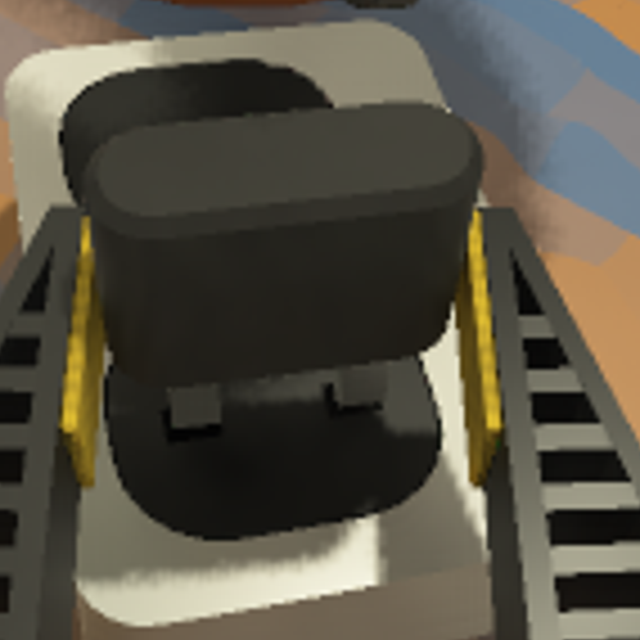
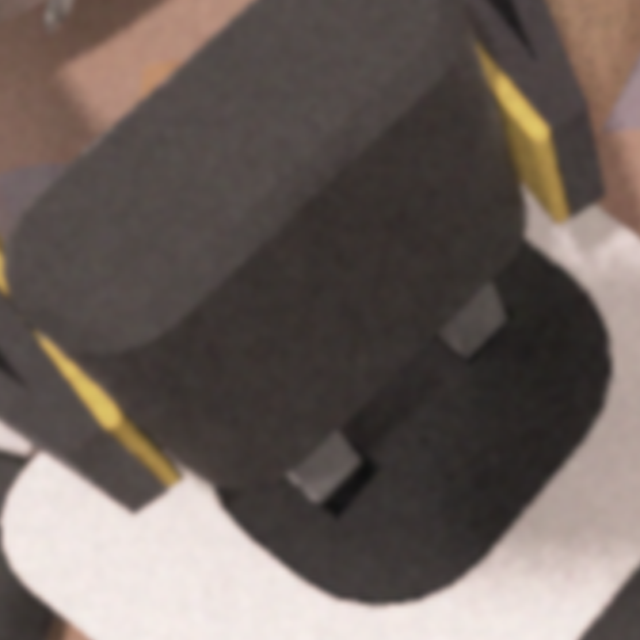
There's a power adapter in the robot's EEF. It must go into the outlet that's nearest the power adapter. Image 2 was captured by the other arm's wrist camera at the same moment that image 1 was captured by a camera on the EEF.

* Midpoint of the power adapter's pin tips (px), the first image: (277, 404)
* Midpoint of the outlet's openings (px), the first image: (272, 409)
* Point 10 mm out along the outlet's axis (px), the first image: (278, 369)
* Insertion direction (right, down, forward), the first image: [-0.15, 0.63, 0.77]
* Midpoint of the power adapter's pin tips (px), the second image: (401, 399)
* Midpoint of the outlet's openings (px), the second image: (408, 401)
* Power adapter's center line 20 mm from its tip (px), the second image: (346, 311)
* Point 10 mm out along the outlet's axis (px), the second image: (379, 365)
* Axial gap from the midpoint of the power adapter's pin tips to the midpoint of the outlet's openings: 1.4 mm
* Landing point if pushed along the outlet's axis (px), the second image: (405, 404)
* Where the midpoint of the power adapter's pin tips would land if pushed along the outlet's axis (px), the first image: (276, 409)
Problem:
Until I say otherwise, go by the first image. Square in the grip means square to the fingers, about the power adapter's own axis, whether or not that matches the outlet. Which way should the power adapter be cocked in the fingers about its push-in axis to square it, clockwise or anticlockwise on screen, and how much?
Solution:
clockwise, 9.5°
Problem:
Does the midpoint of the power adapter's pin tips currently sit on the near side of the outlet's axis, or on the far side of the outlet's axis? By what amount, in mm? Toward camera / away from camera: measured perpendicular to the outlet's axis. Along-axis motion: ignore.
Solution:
0.1 mm to the far side
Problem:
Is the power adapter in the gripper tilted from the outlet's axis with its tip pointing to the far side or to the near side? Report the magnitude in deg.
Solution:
1.3° to the far side
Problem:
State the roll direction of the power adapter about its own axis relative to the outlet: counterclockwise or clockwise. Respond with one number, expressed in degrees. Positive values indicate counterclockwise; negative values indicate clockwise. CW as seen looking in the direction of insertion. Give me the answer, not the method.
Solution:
-3.6
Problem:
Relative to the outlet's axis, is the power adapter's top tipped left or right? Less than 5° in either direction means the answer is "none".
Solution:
none
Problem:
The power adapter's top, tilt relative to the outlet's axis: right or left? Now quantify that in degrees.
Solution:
3.1° left
